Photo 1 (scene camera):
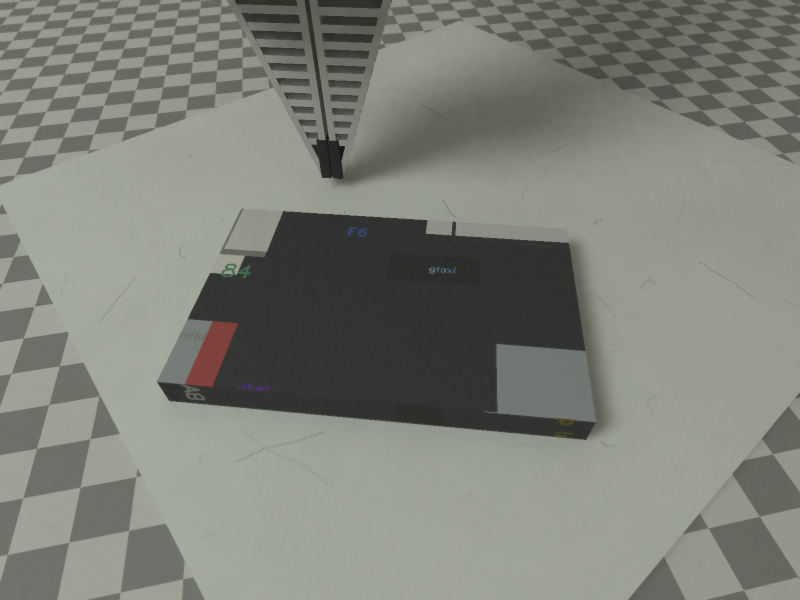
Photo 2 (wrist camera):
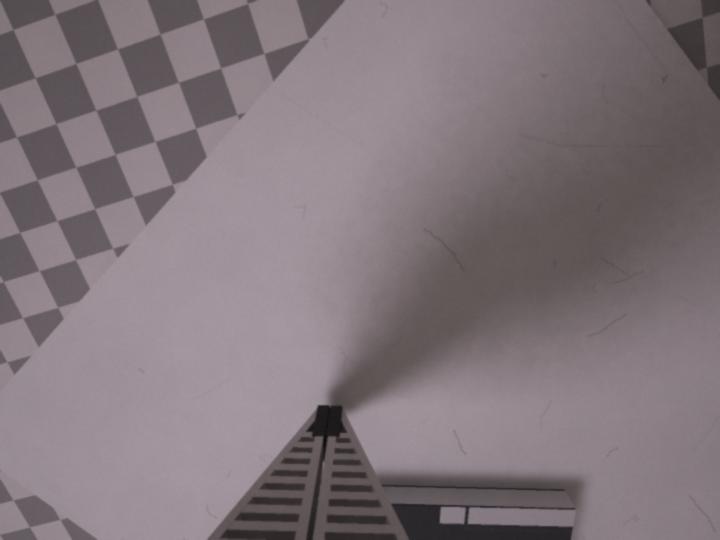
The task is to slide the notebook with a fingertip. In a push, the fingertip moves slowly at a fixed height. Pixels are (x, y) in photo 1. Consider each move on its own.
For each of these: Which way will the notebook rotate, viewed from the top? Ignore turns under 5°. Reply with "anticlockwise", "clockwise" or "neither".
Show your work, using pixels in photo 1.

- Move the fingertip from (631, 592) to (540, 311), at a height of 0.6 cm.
Center of mass: (387, 306)
Looking along the push, its line passes 5.4 cm right of the center of mass.
Pushing on the right turns it counterclockwise.
Answer: anticlockwise

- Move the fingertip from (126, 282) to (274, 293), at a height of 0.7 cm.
Center of mass: (387, 306)
Looking along the push, its line passes 0.1 cm left of the center of mass.
That leaves almost no lever to turn it.
Answer: neither

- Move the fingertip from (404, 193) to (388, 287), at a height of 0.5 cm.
Center of mass: (387, 306)
Looking along the push, its line passes 0.1 cm right of the center of mass.
That leaves almost no lever to turn it.
Answer: neither

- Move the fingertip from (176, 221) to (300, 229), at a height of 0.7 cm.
Center of mass: (387, 306)
Looking along the push, its line passes 3.7 cm left of the center of mass.
Pushing on the left turns it clockwise.
Answer: clockwise

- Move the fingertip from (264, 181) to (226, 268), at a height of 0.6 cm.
Center of mass: (387, 306)
Looking along the push, its line passes 6.3 cm right of the center of mass.
Pushing on the right turns it counterclockwise.
Answer: anticlockwise
